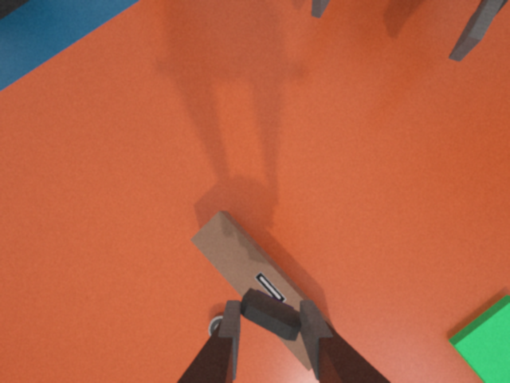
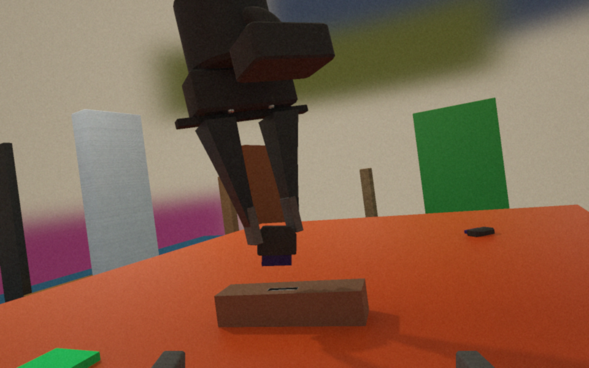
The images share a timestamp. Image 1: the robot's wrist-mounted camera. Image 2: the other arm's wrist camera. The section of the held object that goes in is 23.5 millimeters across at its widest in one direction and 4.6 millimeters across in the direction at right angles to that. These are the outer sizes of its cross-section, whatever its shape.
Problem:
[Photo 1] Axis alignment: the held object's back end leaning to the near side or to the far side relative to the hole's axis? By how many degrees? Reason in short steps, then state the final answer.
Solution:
Leading end at (273, 301)
30 mm back along its center line: (267, 321)
If it were straight, that would be at (274, 328)
The difference has a component of 6.5 px to the near side
At about 2.29 px/mm, that's 6.5 / 2.29 = 2.8 mm
Its back end leans asin(2.8 / 30) = 5° that way, so its leading end points to the far side
Answer: 5 deg to the near side

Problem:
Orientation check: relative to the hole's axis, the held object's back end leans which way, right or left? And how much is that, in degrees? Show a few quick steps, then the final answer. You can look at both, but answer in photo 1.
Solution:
Leading end at (273, 301)
30 mm back along its center line: (267, 321)
If it were straight, that would be at (274, 328)
The difference has a component of 6.9 px left
At about 2.2 px/mm, that's 6.9 / 2.2 = 3.1 mm
Its back end leans asin(3.1 / 30) = 6° that way, so its leading end points right
Answer: 6 deg left

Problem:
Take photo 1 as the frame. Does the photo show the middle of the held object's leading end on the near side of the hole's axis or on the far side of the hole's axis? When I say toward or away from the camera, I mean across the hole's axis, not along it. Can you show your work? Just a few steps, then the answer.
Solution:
Photo 1: leading end at (273, 301), hole at (270, 288)
Photo 2: leading end at (276, 265), hole at (282, 289)
Let g be the gap along the axis, d the offset away from photo 1's camera, and s the offset to the right in photo 1
s ≈ 2.1 mm
In photo 1 it looks 7.2 mm out along the axis: 0.32 g + 0.95 d - 0.02 s = 7.2
In photo 2 it looks 18.4 mm out along the axis: 0.96 g + 0.26 d - 0.12 s = 18.4
Solving: g = 19.1 mm, d = 1.2 mm
Answer: far side

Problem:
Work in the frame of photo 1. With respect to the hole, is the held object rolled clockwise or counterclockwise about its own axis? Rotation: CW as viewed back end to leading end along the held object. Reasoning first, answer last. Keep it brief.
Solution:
Across its leading end, its midline runs from (255, 292) to (292, 311)
Matched to the hole, that would run from (260, 285) to (287, 318)
So it's rolled about 24° counterclockwise
Answer: counterclockwise

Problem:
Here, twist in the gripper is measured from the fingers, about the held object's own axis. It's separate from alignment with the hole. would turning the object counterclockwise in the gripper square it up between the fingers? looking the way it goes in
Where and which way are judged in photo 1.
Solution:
yes

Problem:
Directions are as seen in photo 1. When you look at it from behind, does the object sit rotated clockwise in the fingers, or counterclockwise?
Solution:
clockwise
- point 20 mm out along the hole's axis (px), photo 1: (270, 300)
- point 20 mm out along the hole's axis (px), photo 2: (279, 263)
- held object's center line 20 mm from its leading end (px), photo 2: (276, 239)
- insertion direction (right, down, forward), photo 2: [0.13, 0.99, 0.00]
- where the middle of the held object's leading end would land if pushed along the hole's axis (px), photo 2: (279, 289)
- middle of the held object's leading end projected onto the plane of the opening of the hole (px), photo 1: (273, 290)

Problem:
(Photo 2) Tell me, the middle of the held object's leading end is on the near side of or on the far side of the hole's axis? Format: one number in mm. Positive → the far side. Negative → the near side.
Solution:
+0.2

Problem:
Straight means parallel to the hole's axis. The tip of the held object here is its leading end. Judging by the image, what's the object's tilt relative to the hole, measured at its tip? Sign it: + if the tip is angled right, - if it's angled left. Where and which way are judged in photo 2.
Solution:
-8°

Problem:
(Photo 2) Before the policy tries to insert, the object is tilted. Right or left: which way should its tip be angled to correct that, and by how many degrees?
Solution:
Right, 8 degrees
